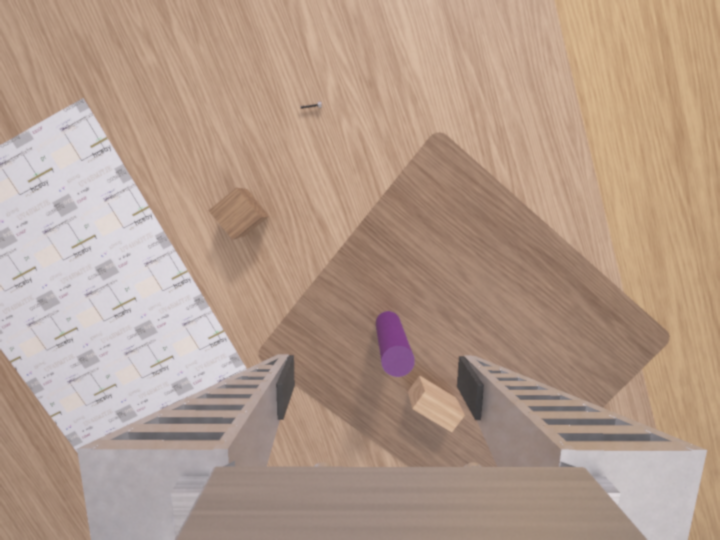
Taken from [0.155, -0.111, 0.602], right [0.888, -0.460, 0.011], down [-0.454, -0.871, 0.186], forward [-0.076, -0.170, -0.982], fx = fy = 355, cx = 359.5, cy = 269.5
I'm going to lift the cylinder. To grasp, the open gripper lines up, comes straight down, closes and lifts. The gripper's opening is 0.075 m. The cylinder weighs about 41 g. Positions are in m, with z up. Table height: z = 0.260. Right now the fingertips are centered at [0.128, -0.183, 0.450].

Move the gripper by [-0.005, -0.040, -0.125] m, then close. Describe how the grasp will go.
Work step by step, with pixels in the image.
Open fingertips: [338, 342] and [429, 343]
Their height above the table: 0.065 m
Way in: clear.
The fingers overlap it by 0.022 m from their tips.
Width at the pads: 0.027 m
Once gripped, the pads press on it head-on.
Weight: about 41 g
Center of mass: [392, 339], 0.007 m horizontally from the middle of where it's gripped
The pads can hold that.
Answer: It's held firmly, and lifts cleanly.
